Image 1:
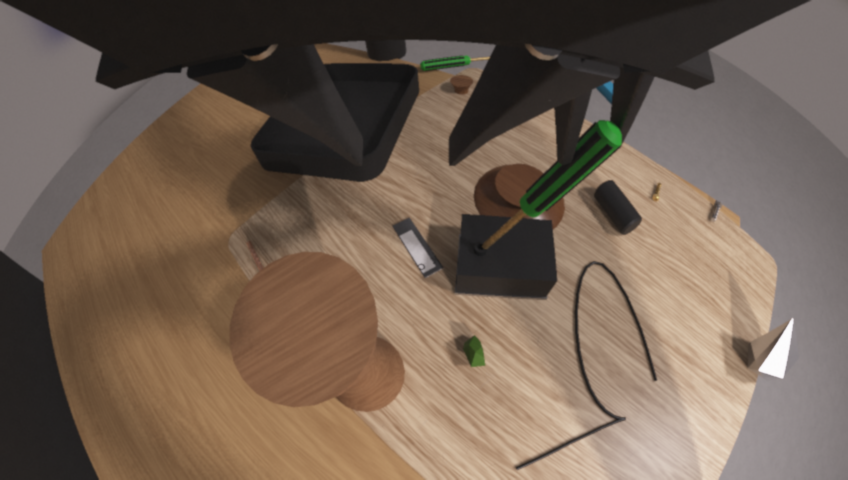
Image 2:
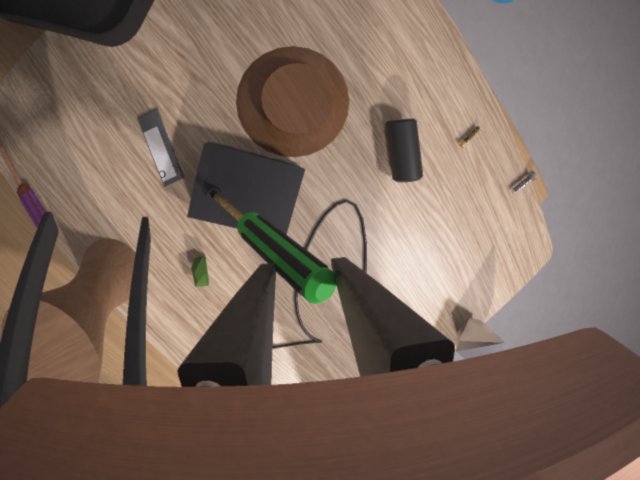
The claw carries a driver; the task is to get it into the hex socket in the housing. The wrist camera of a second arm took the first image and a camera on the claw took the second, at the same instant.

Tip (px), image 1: [484, 246]
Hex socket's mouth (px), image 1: [480, 246]
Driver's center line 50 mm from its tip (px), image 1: [522, 212]
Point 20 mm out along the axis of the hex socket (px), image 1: [483, 232]
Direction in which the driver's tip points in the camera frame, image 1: [-0.33, 0.43, 0.84]
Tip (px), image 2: [217, 196]
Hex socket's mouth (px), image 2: [213, 194]
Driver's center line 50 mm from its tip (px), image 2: [244, 220]
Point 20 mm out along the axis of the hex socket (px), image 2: [211, 199]
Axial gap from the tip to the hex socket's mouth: 2 mm
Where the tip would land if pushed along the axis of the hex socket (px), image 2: [217, 196]
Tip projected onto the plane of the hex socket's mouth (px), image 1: [484, 247]
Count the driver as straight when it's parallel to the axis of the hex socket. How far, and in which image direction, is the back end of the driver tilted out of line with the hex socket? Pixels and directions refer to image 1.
23° to the right
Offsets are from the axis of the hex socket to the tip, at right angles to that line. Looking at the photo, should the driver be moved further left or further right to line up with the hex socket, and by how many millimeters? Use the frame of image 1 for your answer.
Further left, 3 mm
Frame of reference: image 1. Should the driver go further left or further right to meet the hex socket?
left
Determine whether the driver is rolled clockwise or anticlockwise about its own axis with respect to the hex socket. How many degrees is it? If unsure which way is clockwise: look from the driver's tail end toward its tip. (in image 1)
Can't tell exactly from this view: probably between 13° anticlockwise and 46° anticlockwise. A closer look or another angle would help.
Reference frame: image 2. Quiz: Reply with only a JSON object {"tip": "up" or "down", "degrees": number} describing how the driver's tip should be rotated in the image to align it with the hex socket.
{"tip": "down", "degrees": 8}
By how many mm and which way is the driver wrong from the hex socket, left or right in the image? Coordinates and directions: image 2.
2 mm right
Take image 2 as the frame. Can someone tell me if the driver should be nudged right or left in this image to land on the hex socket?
It should be nudged left.
